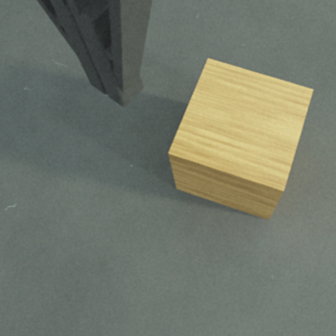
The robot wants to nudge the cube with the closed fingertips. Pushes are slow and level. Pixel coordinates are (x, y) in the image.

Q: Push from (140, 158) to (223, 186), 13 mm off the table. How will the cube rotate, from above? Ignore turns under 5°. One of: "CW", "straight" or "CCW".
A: CCW
